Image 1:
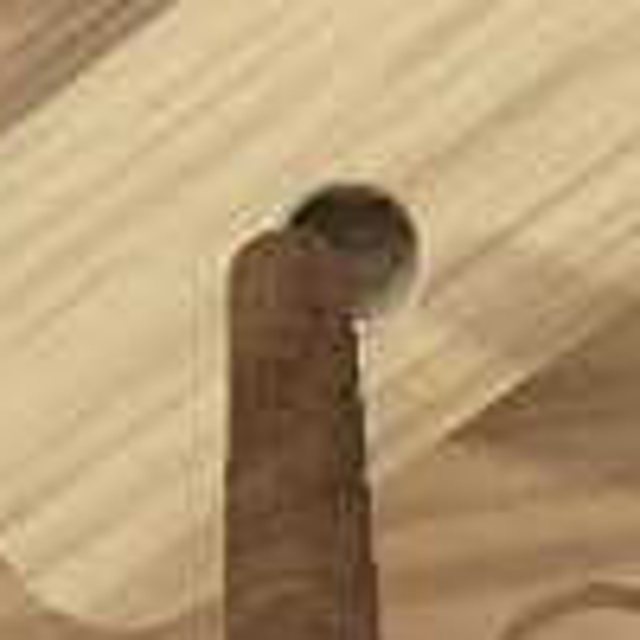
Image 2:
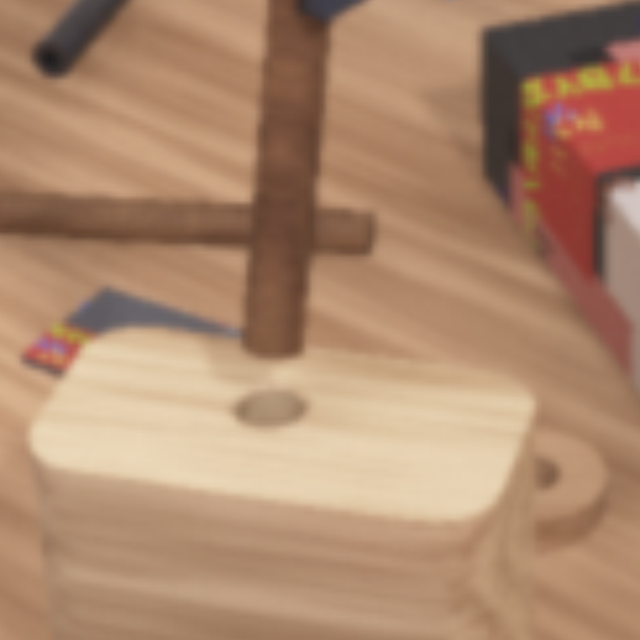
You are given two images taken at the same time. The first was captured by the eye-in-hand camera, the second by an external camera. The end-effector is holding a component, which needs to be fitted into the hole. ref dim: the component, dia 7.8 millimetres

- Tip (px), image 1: (290, 285)
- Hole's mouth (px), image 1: (351, 256)
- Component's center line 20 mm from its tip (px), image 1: (296, 453)
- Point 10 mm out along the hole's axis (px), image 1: (349, 300)
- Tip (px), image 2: (272, 347)
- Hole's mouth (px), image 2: (269, 405)
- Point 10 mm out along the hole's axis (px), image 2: (265, 340)
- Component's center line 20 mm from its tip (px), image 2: (284, 200)
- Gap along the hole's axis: 11.4 mm
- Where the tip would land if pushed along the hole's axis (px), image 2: (277, 421)
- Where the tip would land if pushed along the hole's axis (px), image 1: (296, 235)
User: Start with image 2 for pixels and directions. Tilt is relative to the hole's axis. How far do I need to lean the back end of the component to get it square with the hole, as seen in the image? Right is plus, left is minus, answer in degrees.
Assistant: -7°
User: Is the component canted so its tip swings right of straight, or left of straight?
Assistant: Left
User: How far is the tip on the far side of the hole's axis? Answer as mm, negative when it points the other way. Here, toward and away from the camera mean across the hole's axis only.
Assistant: -3.7
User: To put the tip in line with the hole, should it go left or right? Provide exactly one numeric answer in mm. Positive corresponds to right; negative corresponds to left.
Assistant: -0.9
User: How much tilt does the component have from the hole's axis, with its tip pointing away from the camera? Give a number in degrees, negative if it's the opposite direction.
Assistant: -9
